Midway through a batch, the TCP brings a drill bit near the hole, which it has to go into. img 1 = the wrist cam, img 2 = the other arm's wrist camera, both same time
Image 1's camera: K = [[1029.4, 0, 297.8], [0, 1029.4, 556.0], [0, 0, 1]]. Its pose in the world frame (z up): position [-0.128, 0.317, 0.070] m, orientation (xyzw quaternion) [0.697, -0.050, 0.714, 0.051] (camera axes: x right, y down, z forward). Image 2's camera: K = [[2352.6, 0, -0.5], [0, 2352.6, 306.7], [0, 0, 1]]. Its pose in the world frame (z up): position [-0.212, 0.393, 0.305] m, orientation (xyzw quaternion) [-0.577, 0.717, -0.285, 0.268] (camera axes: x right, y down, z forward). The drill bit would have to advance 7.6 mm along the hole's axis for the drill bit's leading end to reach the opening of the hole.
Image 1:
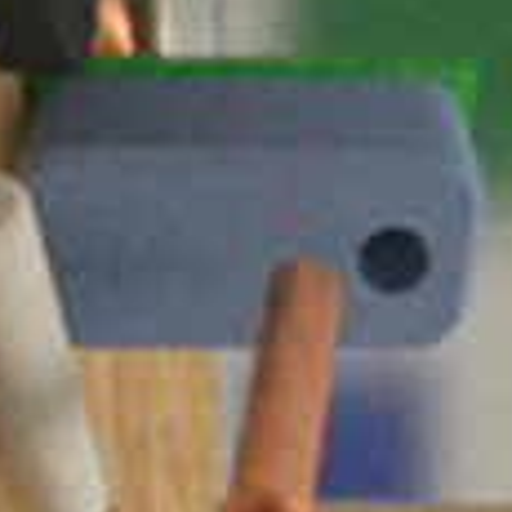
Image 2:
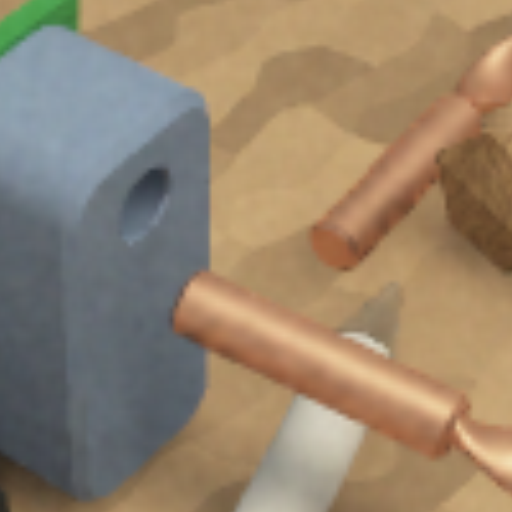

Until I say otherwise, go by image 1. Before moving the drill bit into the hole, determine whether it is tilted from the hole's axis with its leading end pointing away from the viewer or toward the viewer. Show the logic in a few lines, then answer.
Leading end at (305, 283)
30 mm back along its center line: (278, 445)
If it were straight, that would be at (311, 418)
The difference has a component of 27.5 px away from the viewer
At about 6.52 px/mm, that's 27.5 / 6.52 = 4.2 mm
Its rear end leans asin(4.2 / 30) = 8° that way, so its leading end points toward the viewer
=> toward

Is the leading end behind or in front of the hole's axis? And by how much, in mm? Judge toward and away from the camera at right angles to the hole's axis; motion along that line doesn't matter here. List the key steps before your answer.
Image 1: leading end at (305, 283), hole at (391, 262)
Image 2: leading end at (184, 298), hole at (145, 204)
Let g be the gap along the axis, d the offset away from image 1's camera, and s the offset to the right in image 1
s ≈ -12.4 mm
In image 1 it looks 0.6 mm out along the axis: 0.51 g + 0.86 d + 0.07 s = 0.6
In image 2 it looks 10.9 mm out along the axis: 0.88 g + 0.26 d - 0.4 s = 10.9
Solving: g = 7.6 mm, d = -2.8 mm
=> 2.8 mm in front

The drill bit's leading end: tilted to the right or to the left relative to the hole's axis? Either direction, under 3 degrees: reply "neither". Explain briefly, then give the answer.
Leading end at (305, 283)
30 mm back along its center line: (278, 445)
If it were straight, that would be at (311, 418)
The difference has a component of 37.0 px to the left
At about 8.28 px/mm, that's 37.0 / 8.28 = 4.5 mm
Its rear end leans asin(4.5 / 30) = 9° that way, so its leading end points to the right
=> right
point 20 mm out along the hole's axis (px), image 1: (403, 341)
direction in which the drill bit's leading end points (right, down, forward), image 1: [0.11, -0.81, 0.57]
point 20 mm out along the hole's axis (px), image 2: (262, 264)
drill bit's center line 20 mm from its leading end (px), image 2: (311, 359)
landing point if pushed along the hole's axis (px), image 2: (141, 275)
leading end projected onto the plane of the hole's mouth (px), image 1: (304, 255)
